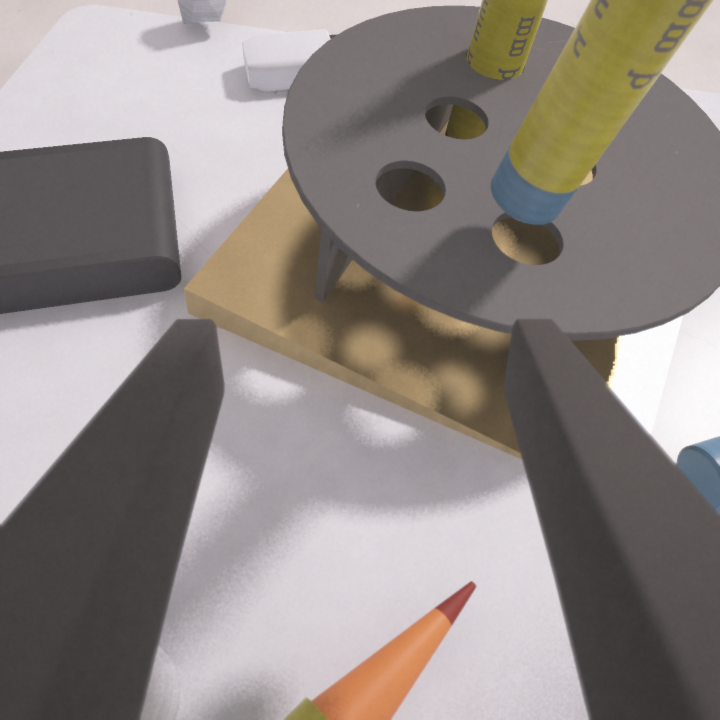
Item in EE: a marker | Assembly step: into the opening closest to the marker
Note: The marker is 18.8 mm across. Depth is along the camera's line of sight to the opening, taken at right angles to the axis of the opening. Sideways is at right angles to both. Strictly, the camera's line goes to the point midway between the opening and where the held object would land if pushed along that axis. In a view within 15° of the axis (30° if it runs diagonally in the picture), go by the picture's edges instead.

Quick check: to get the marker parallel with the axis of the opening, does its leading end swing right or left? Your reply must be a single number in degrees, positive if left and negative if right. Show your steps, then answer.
Leading end at (524, 197)
30 mm back along its center line: (586, 99)
If it were straight, that would be at (570, 92)
The difference has a component of 17.4 px right
At about 4.81 px/mm, that's 17.4 / 4.81 = 3.6 mm
Its back end leans asin(3.6 / 30) = 7° that way, so its leading end points left
=> -7
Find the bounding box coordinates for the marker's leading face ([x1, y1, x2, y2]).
[492, 172, 555, 224]
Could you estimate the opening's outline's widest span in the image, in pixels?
74
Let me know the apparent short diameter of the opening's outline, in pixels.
51
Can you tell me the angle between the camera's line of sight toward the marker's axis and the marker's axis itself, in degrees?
51
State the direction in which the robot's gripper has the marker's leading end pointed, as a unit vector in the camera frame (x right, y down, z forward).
[-0.23, 0.48, 0.85]
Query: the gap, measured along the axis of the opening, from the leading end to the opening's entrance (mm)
12.0
